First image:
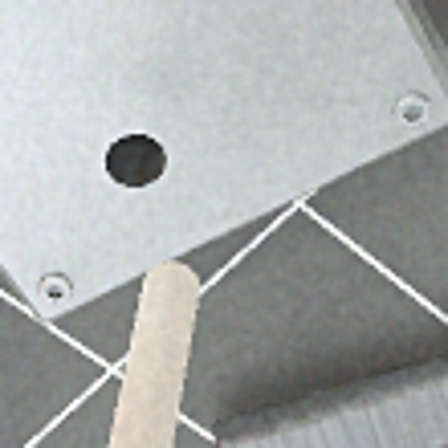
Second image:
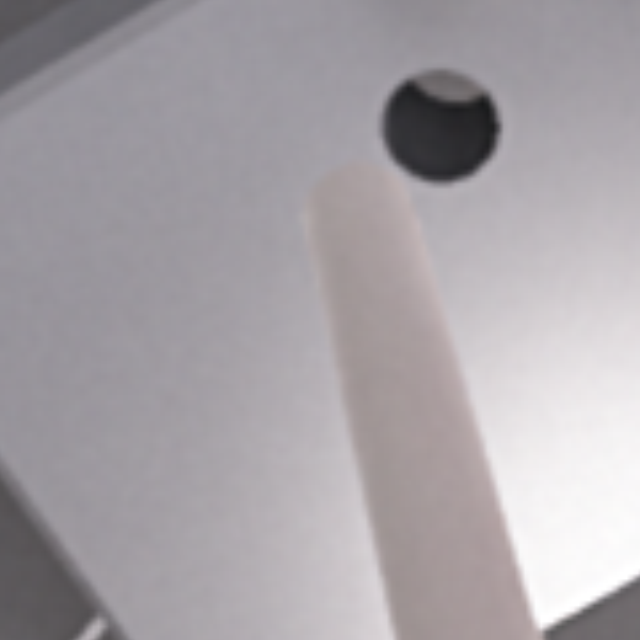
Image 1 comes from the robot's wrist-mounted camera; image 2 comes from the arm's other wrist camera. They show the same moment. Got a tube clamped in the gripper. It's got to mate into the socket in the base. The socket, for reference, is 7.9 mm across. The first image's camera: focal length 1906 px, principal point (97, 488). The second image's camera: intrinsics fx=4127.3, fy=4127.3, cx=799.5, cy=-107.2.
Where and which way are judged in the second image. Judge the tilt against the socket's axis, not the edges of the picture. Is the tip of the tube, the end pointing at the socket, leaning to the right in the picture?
No
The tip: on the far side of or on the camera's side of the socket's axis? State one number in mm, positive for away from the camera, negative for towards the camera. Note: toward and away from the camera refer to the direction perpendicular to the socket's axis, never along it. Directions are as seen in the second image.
-1.3
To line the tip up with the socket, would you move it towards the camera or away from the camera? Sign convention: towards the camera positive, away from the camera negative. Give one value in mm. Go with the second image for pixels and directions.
-1.3
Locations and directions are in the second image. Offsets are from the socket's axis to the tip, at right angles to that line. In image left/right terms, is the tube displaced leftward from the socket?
Yes
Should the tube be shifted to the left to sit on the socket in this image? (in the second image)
No
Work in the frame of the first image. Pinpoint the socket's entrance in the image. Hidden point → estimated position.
(135, 161)
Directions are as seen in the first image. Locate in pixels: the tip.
(172, 285)
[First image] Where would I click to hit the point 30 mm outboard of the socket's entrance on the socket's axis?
(145, 299)
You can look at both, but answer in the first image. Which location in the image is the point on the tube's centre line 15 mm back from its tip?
(157, 361)
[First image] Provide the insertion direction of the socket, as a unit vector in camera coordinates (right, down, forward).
[-0.02, -0.66, 0.75]
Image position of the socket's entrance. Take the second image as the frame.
(440, 126)
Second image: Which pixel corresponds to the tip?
(358, 215)
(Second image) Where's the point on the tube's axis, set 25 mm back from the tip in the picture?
(397, 365)
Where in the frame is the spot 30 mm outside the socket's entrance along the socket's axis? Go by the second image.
(409, 283)
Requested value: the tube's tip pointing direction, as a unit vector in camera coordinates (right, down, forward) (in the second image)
[-0.19, -0.25, 0.95]
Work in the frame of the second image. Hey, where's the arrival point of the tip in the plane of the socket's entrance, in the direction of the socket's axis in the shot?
(387, 95)
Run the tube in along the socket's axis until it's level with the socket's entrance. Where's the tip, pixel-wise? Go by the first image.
(162, 175)
